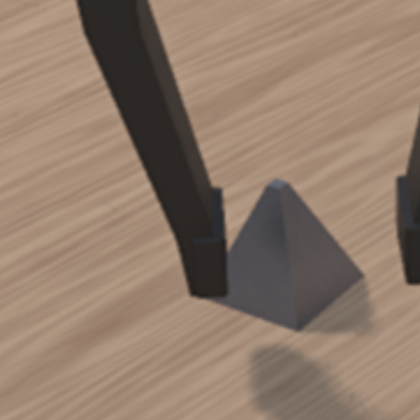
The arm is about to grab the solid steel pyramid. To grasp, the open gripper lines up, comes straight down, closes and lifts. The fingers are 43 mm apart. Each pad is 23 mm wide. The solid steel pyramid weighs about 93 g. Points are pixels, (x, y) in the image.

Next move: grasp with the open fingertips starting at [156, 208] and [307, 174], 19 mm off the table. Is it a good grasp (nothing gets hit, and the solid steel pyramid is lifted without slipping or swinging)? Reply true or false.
false
